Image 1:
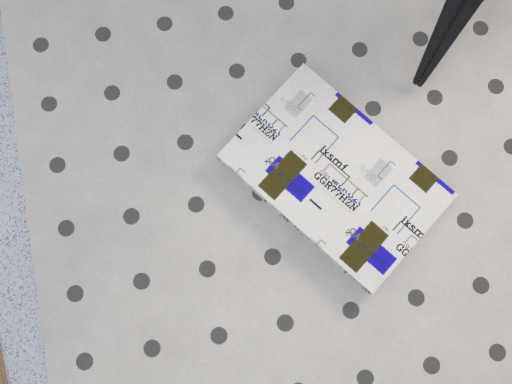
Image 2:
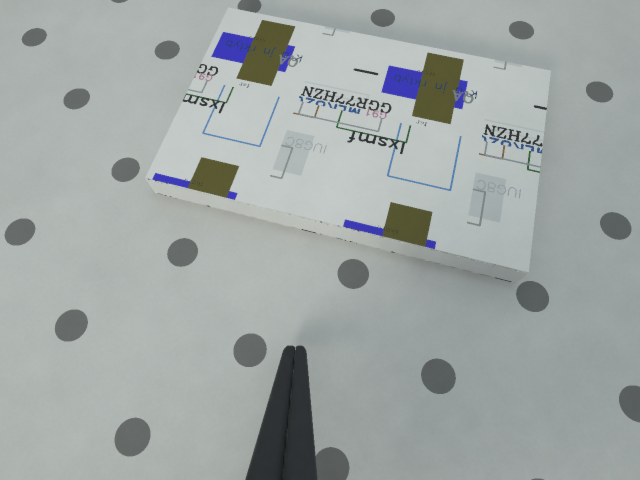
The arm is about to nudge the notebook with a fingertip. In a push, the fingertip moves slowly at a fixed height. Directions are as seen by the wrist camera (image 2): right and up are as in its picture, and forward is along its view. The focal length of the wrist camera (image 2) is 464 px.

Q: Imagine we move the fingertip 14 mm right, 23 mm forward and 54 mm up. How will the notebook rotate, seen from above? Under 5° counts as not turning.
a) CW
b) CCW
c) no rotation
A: c
